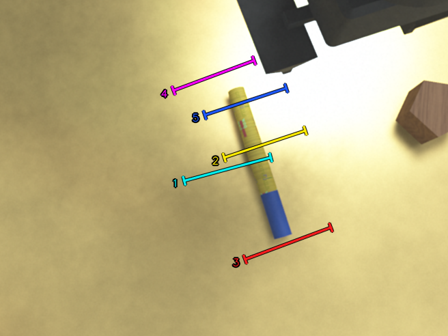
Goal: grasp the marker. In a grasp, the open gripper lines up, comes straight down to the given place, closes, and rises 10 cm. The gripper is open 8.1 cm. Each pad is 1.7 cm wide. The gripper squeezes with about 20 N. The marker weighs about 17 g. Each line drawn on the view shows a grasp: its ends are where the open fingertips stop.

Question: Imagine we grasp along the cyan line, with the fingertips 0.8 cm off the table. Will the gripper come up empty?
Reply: No.
